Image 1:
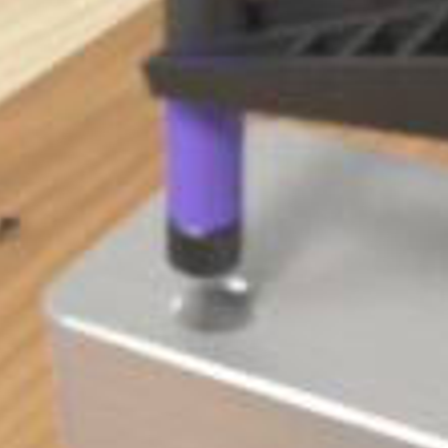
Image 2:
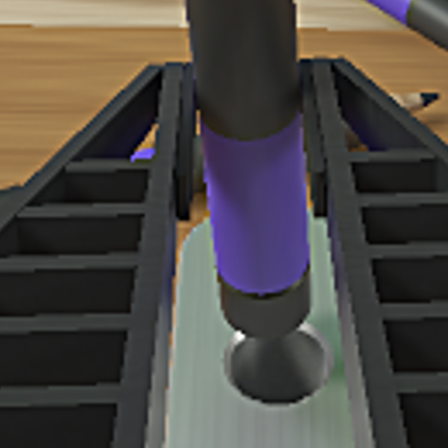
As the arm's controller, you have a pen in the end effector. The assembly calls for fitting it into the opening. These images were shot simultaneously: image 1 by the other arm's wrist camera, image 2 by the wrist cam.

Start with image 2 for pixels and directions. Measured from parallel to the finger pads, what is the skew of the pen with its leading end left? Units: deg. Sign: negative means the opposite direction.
-2
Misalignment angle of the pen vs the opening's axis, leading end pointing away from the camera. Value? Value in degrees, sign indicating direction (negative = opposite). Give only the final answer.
+6
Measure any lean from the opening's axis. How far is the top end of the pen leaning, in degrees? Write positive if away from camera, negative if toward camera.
-6°
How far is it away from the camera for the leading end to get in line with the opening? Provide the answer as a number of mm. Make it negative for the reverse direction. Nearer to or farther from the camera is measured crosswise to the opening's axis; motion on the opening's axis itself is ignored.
-1
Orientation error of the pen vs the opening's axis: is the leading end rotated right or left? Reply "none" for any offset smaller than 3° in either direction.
none
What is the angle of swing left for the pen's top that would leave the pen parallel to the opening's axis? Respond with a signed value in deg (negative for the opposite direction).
-2
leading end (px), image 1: (204, 260)
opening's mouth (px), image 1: (218, 306)
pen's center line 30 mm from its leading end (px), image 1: (205, 67)
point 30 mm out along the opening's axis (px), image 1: (203, 110)
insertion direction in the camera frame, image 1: [0.06, 0.84, 0.55]
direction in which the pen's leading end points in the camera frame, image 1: [-0.01, 0.79, 0.61]
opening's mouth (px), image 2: (278, 360)
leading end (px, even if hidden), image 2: (266, 305)
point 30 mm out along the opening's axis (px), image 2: (272, 160)
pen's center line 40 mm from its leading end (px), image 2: (243, 43)
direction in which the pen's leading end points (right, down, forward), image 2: [0.06, 0.80, 0.60]
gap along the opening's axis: 8 mm
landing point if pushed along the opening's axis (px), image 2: (268, 353)
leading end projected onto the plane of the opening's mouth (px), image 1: (208, 309)
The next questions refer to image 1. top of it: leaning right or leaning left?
right
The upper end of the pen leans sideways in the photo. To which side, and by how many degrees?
Right, 4°
